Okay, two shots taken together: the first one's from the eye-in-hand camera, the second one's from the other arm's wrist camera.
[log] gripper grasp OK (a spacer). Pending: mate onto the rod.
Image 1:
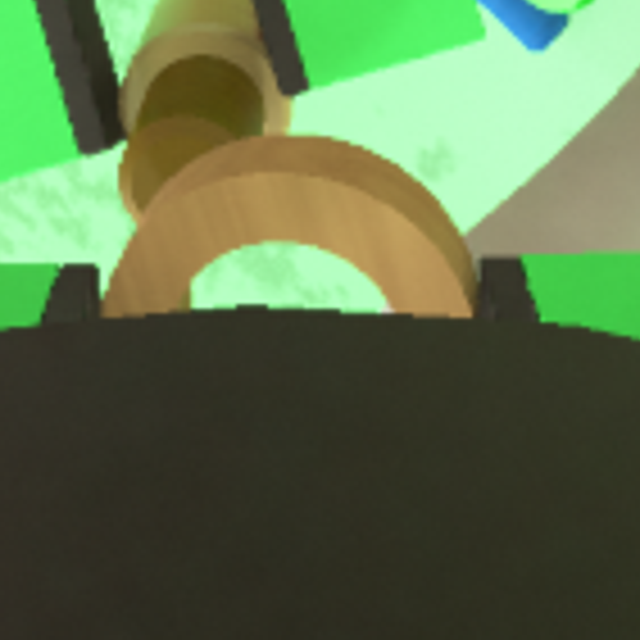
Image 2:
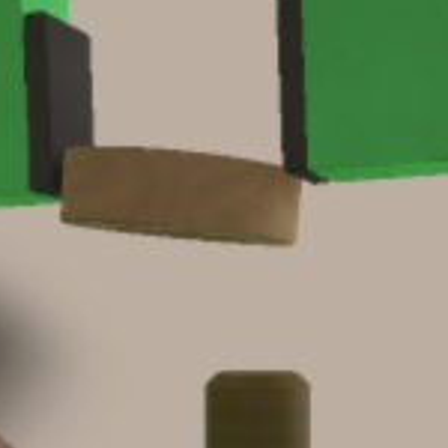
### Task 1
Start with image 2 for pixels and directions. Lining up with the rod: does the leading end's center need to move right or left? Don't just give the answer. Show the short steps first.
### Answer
Leading end at (178, 234), rod at (257, 372)
Gap along the axis ≈ 12.2 mm
Pushed straight on, it lands at (179, 369)
Its miss has a component of 78.3 px left
Scale that way ≈ 11.25 px/mm
Offset = 78.3 / 11.25 = 7.0 mm
So: right
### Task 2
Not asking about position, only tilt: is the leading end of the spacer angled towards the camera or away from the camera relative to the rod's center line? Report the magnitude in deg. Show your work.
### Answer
If it were straight, the spacer would be seen about 94° from end-on
It's seen about 92° from end-on
Its rear end leans 94 - 92 = 2° towards the camera, so its leading end points away from the camera
So: away, 2°
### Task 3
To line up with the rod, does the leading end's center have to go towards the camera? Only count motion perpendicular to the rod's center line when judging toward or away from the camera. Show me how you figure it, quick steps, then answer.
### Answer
Image 2: leading end at (178, 234), rod at (257, 372)
Image 1: leading end at (300, 299), rod at (183, 186)
Let g be the gap along the axis, d the offset away from image 2's camera, and s the offset to the right in image 2
s ≈ -7.0 mm
In image 2 it looks 12.5 mm out along the axis: 1.0 g + 0.06 d = 12.5
In image 1 it looks 4.6 mm out along the axis: 0.39 g + 0.75 d + 0.54 s = 4.6
Solving: g = 12.2 mm, d = 4.8 mm
So: yes
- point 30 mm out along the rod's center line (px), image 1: (119, 421)
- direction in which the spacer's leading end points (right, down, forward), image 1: [0.13, -0.25, 0.96]
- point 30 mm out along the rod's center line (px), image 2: (257, 25)
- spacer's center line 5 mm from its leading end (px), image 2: (183, 179)
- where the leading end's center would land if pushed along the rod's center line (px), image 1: (306, 216)
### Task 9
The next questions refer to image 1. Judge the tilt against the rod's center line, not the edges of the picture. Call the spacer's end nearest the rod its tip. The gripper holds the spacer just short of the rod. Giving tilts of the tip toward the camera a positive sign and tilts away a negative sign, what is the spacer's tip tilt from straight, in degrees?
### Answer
+2°
